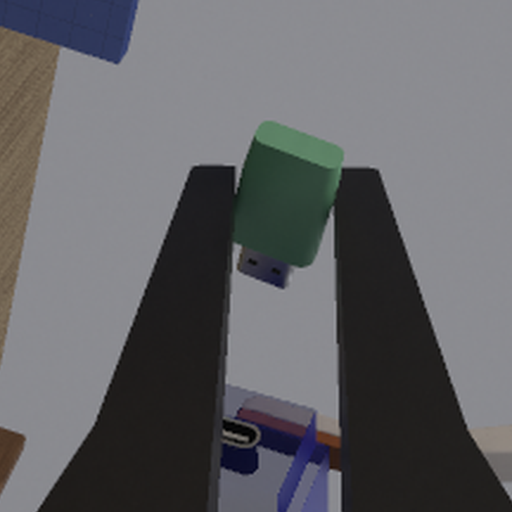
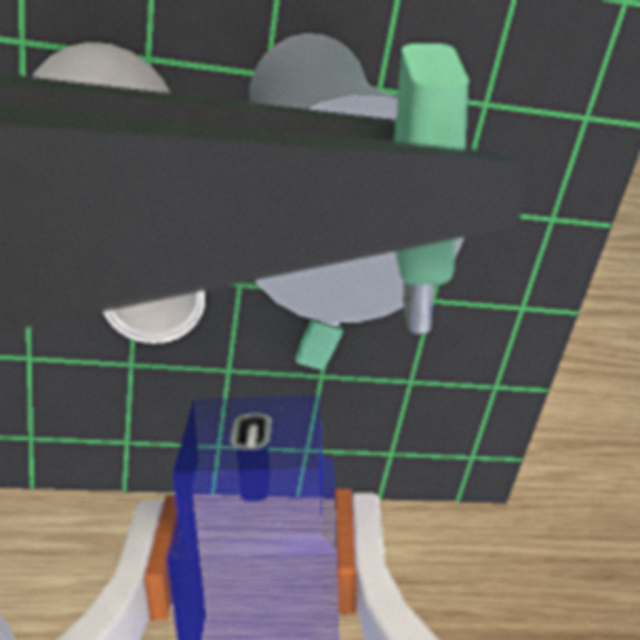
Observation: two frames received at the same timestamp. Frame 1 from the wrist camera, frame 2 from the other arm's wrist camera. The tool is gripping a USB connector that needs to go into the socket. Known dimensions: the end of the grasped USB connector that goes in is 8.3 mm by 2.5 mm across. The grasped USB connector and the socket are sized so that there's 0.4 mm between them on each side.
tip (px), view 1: (263, 276)

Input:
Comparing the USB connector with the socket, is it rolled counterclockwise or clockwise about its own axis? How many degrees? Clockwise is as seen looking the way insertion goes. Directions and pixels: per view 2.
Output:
2 degrees counterclockwise
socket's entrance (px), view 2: (251, 430)
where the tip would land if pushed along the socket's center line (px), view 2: (415, 420)

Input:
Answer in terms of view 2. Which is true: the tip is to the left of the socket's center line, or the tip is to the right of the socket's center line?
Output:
right

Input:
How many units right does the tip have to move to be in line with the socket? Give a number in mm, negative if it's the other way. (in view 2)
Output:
-19.0
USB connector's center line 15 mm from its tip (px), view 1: (282, 204)
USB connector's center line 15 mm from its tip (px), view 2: (425, 183)
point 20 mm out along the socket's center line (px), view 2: (238, 255)
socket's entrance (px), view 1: (226, 430)
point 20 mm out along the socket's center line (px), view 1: (218, 335)
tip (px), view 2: (416, 316)
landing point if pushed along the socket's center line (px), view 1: (265, 333)

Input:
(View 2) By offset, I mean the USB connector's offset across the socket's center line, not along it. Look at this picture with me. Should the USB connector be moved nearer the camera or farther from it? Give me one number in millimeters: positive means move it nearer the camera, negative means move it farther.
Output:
+1.4 mm

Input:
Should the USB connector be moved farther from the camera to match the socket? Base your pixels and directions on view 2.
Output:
No
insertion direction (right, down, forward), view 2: [0.02, 0.87, 0.49]

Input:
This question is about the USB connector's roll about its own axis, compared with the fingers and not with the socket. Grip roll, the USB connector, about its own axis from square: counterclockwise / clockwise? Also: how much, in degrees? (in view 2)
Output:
18 degrees clockwise

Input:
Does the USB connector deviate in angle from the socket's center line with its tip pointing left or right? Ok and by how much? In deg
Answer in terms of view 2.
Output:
2 degrees left

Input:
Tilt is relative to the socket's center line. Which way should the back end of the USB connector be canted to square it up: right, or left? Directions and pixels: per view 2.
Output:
It should be canted left.

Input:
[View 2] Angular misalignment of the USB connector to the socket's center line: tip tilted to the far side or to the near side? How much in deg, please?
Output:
13 degrees to the far side

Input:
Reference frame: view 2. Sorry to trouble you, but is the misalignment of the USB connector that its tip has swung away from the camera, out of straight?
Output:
Yes
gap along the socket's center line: 12.5 mm
